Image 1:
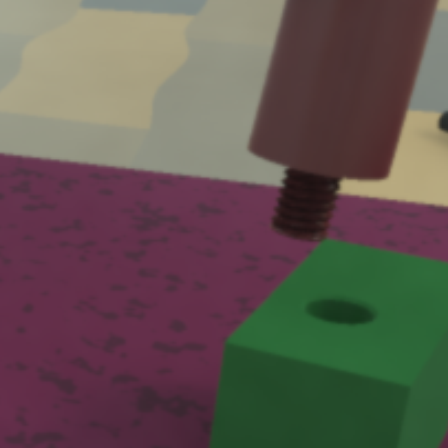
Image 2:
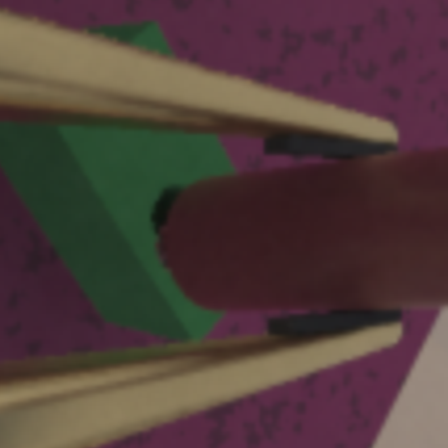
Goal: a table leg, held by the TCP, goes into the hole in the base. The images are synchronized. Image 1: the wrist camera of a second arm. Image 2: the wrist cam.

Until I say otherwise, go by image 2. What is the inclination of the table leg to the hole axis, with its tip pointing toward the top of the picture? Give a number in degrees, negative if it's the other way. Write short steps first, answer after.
Tip at x=176, y=246
50 mm back along its center line: x=378, y=232
If it were straight, that would be at x=383, y=279
The difference has a component of 45.9 px toward the top of the picture
At about 6.77 px/mm, that's 45.9 / 6.77 = 6.8 mm
Its tail end leans asin(6.8 / 50) = 8° that way, so its tip points toward the bottom of the picture
Answer: -8

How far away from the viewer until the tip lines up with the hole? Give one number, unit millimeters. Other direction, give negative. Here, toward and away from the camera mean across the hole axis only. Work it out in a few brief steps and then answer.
Image 2: tip at x=176, y=246, hole at x=176, y=216
Image 1: tip at x=297, y=233, hole at x=339, y=309
Let g be the gap along the axis, d the offset away from image 2's camera, and s the offset downward in image 2
s ≈ 5.7 mm
In image 2 it looks 0.6 mm out along the axis: 0.62 g + 0.79 d - 0.02 s = 0.6
In image 1 it looks 11.6 mm out along the axis: 0.93 g - 0.31 d - 0.19 s = 11.6
Solving: g = 11.0 mm, d = -7.8 mm
Answer: 7.8

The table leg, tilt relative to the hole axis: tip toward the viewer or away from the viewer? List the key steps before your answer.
If it were straight, the table leg would be seen about 38° from end-on
It's seen about 36° from end-on
Its tail end leans 38 - 36 = 2° toward the viewer, so its tip points away from the viewer
Answer: Away
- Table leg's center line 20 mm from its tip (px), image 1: x=329, y=115
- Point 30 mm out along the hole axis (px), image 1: x=371, y=134
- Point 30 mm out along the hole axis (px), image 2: x=282, y=229
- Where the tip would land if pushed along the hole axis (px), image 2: x=141, y=241
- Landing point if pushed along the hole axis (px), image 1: x=287, y=293
